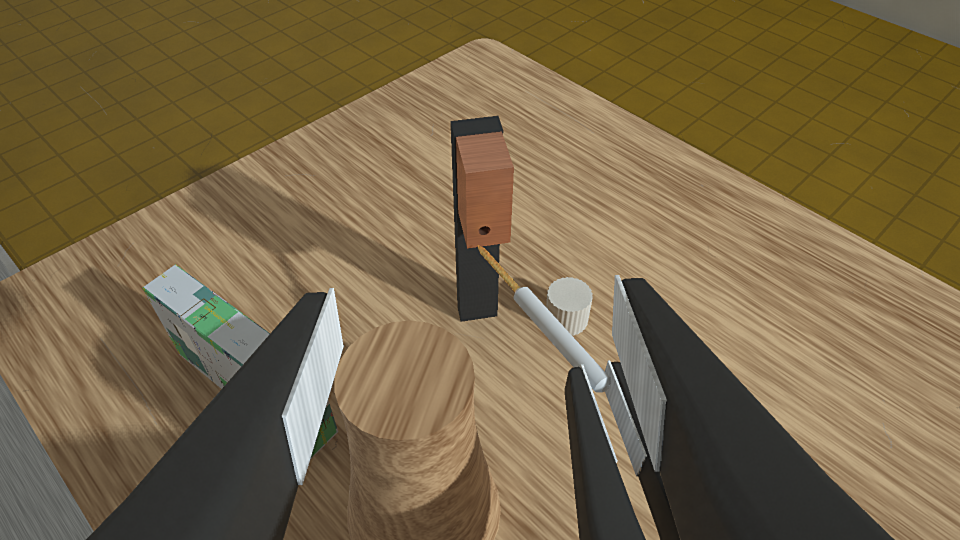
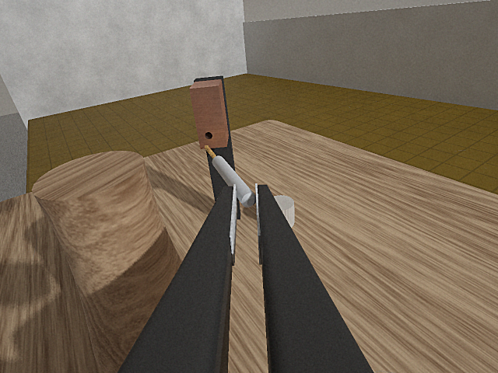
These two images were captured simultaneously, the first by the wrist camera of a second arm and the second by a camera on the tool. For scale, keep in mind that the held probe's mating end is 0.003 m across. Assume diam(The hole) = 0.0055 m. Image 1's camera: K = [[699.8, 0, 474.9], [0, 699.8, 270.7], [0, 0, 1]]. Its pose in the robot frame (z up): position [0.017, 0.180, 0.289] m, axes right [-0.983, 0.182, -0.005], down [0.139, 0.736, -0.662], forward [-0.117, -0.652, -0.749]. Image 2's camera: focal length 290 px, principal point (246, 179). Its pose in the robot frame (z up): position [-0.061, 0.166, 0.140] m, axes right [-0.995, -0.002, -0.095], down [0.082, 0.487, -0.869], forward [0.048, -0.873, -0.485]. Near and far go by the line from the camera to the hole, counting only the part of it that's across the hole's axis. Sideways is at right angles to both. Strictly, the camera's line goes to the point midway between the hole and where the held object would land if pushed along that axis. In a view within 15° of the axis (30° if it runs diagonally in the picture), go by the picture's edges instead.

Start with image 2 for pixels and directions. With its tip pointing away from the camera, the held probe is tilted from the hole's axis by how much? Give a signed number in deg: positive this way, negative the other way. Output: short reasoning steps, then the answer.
Tip at (205, 145)
50 mm back along its center line: (225, 170)
If it were straight, that would be at (194, 178)
The difference has a component of 13.9 px closer to the camera
At about 1.48 px/mm, that's 13.9 / 1.48 = 9.4 mm
Its back end leans asin(9.4 / 50) = 11° that way, so its tip points farther from the camera
So: 11
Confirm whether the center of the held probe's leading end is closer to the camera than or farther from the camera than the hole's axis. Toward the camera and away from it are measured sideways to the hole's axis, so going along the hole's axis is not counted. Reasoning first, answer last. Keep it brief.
Image 2: tip at (205, 145), hole at (208, 135)
Image 1: tip at (477, 245), hole at (484, 230)
Let g be the gap along the axis, d the offset away from image 2's camera, and s the offset to the right in image 2
s ≈ -0.3 mm
In image 2 it looks 7.6 mm out along the axis: 0.37 g + 0.93 d = 7.6
In image 1 it looks 5.5 mm out along the axis: 0.72 g + 0.55 d + 0.41 s = 5.5
Solving: g = 2.3 mm, d = 7.3 mm
So: Farther
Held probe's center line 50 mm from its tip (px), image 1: (542, 317)
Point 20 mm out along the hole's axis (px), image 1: (493, 263)
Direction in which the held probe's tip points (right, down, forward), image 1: [-0.53, -0.61, 0.59]
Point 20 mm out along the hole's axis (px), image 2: (205, 146)
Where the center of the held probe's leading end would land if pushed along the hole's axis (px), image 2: (205, 144)
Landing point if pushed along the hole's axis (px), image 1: (476, 241)
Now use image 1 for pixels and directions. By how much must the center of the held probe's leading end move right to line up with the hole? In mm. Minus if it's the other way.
4.6
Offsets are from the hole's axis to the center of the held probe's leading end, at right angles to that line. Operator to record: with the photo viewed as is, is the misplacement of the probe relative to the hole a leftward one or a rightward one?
Leftward
